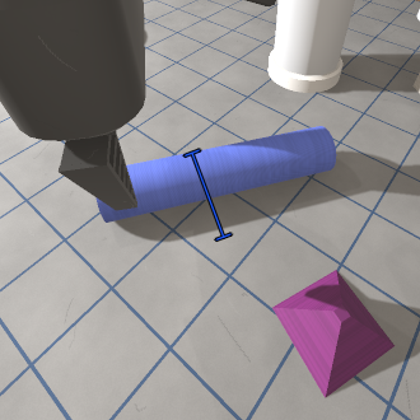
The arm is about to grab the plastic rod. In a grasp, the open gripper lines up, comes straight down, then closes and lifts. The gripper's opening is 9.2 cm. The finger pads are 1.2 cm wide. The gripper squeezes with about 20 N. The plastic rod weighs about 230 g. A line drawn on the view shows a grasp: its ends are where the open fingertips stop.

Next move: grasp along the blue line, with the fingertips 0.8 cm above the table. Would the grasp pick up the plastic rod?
Yes
